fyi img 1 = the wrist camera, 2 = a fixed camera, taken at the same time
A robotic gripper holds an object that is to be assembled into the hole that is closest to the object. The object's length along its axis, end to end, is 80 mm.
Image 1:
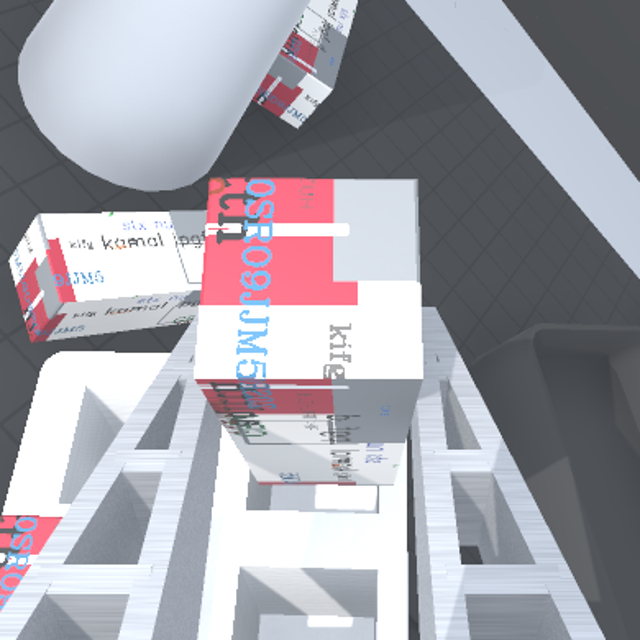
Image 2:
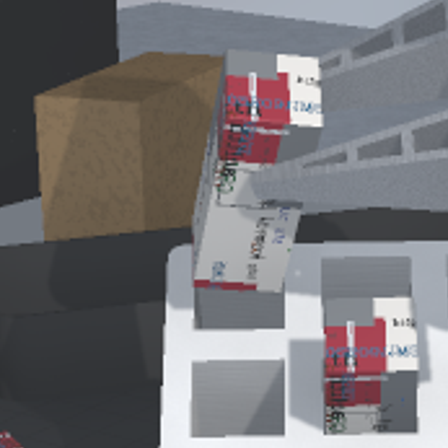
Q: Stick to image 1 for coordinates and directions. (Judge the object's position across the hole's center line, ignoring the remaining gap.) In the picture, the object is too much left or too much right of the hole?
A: Too much right
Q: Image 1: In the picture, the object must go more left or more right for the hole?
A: More left
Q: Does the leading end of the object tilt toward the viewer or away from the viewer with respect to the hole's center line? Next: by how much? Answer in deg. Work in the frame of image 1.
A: 11° away
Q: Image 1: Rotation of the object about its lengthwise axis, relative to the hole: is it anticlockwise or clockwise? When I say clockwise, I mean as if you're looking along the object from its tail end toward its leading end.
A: Anticlockwise
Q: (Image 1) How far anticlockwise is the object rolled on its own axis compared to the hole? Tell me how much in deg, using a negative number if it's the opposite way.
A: +2
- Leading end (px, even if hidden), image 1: (327, 420)
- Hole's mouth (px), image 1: (315, 449)
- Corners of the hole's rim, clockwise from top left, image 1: (258, 389), (380, 393), (378, 513), (245, 510)
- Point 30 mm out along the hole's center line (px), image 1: (309, 391)
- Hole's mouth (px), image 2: (239, 293)
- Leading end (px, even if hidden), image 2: (235, 257)
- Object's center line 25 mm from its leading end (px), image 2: (246, 207)
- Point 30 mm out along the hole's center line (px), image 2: (235, 236)
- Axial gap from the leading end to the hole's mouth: 15 mm
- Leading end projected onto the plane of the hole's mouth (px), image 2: (237, 286)
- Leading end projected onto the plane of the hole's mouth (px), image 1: (329, 447)
